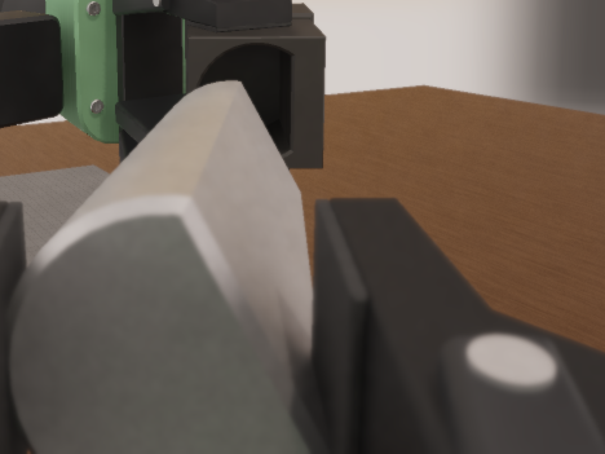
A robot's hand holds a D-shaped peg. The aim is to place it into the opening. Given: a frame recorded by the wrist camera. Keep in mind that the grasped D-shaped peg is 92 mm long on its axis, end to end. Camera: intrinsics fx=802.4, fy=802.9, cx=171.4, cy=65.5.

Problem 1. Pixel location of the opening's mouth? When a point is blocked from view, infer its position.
(256, 104)
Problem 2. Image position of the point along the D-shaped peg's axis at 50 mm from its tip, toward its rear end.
(211, 229)
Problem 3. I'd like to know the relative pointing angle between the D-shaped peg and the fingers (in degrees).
11°
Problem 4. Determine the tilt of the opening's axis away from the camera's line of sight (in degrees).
14°
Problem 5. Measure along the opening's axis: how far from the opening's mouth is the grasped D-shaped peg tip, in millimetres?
Unclear from nearly end-on: probably 34 to 56 mm. A side view would help.
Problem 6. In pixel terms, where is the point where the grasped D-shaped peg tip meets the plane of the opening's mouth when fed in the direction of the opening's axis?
(225, 95)
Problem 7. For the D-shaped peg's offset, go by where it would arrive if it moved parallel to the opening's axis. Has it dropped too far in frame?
No
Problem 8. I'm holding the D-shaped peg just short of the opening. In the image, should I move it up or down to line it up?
down
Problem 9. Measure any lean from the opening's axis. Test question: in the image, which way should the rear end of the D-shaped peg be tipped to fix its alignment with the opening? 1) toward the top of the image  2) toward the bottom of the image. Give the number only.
2
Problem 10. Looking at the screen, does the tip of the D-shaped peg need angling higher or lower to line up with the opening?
Higher
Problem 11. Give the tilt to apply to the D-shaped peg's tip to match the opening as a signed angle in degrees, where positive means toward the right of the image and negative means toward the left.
-5°
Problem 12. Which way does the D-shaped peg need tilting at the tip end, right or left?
Left
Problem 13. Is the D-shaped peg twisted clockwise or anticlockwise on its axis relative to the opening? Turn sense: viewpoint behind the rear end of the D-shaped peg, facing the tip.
anticlockwise
